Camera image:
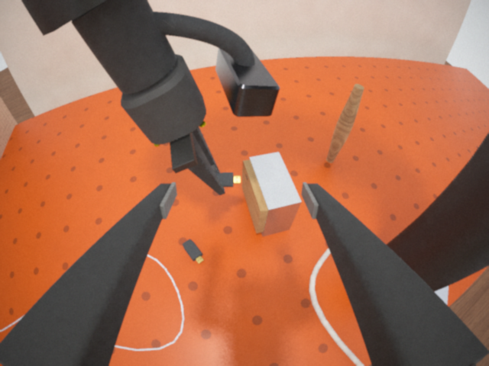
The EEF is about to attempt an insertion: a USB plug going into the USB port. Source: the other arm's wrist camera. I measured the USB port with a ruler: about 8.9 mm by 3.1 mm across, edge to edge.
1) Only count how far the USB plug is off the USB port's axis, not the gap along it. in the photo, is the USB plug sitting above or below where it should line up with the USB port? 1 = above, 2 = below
2

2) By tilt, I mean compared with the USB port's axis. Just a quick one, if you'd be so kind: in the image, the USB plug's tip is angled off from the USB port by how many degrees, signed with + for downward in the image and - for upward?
+11°

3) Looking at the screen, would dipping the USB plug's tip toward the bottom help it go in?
No

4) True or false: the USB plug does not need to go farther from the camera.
False

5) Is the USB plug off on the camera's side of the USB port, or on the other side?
the camera's side

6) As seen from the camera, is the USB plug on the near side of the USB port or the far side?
near
